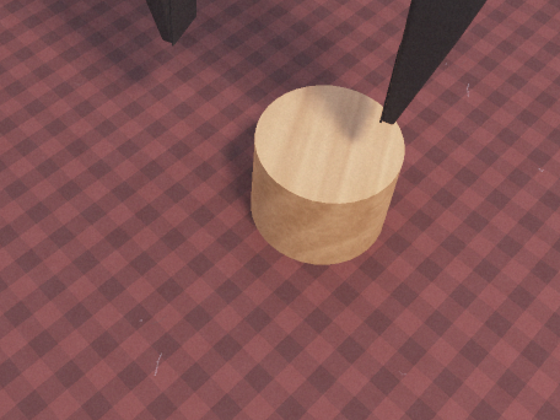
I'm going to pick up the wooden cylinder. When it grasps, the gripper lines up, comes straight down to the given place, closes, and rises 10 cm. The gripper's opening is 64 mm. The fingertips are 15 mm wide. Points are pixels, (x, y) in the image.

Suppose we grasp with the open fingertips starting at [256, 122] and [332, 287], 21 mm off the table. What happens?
It's held firmly, and lifts cleanly.
